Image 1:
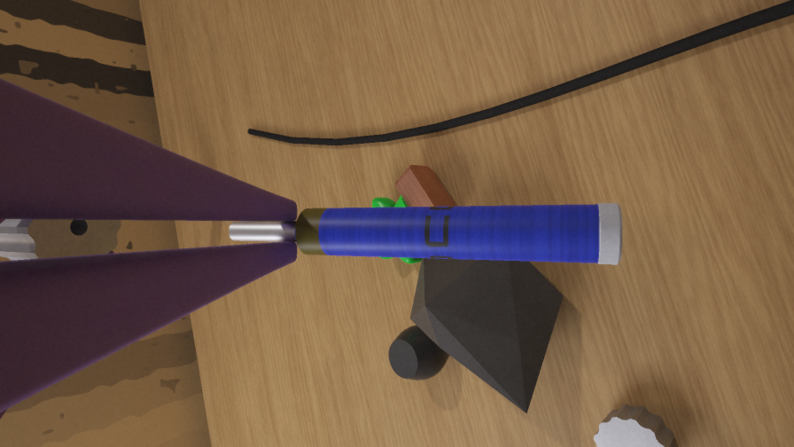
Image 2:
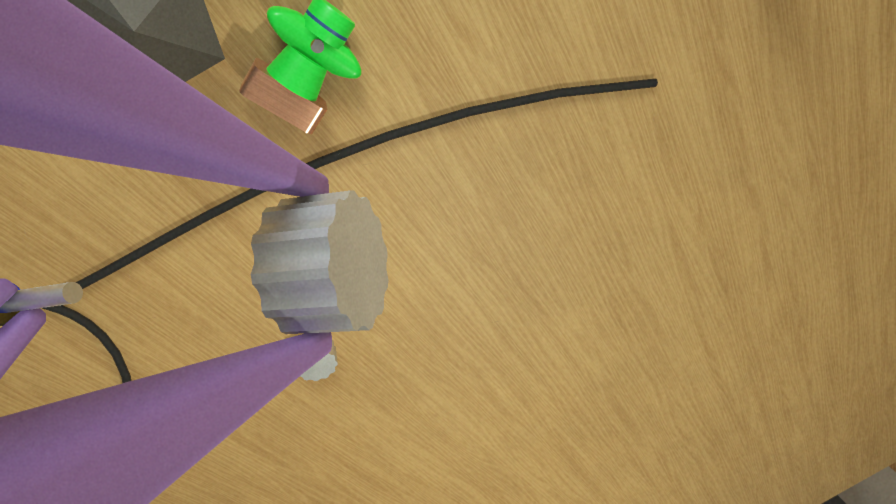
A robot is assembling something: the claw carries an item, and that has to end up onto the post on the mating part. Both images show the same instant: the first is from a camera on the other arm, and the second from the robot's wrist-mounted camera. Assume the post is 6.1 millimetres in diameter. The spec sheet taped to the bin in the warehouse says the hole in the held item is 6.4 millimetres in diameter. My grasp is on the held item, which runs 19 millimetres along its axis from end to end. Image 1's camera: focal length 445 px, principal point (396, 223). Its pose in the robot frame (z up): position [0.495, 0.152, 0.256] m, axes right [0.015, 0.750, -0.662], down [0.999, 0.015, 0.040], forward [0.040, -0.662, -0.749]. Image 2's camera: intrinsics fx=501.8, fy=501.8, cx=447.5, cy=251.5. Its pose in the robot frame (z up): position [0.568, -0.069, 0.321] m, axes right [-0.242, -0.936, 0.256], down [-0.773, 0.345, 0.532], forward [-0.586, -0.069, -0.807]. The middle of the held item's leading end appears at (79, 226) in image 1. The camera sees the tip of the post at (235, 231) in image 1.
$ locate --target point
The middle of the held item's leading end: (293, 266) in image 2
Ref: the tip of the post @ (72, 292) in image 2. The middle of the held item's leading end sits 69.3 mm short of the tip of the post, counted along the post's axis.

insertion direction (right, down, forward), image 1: [0.93, 0.00, -0.35]
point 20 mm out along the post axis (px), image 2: (131, 284)
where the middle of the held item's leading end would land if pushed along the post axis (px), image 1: (233, 227)
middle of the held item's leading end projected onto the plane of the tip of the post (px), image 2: (73, 298)
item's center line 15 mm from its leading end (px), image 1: (49, 226)

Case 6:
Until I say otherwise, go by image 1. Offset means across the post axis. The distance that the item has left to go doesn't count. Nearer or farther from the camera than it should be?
nearer

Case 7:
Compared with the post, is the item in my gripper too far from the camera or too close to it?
It's too close to the camera.

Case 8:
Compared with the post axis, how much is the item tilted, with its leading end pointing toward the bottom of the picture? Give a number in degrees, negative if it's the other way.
1

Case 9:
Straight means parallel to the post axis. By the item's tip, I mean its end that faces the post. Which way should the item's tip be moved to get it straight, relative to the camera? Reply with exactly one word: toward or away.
toward
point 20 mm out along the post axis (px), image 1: (186, 230)
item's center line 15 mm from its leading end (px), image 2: (347, 261)

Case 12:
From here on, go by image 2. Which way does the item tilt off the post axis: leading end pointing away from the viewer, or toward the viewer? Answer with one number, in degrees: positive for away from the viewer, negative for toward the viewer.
2

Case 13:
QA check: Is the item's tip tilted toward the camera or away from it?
The tip is tilted 2° away from the camera.
